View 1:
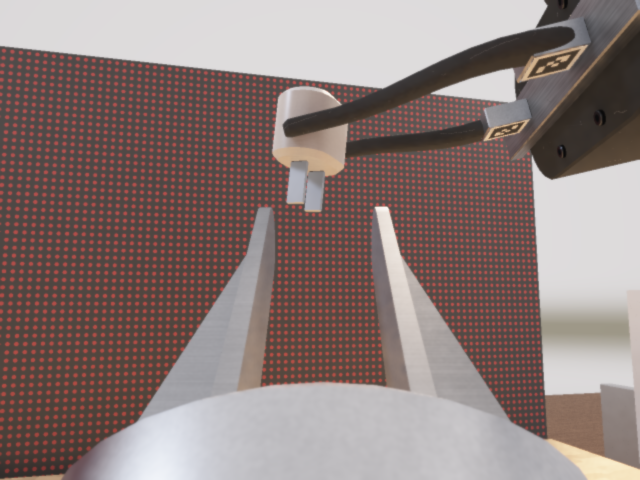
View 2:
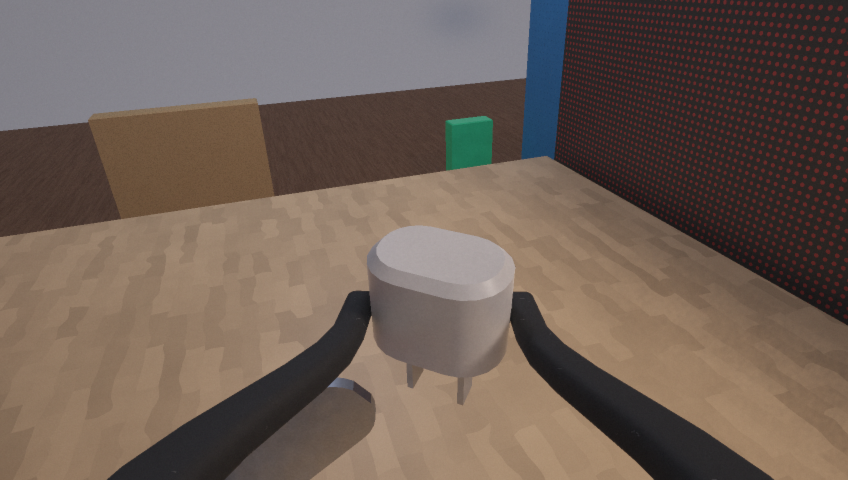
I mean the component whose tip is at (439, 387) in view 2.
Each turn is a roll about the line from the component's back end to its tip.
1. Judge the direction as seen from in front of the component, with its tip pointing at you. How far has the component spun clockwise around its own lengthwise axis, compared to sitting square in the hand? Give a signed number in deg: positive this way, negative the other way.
-22
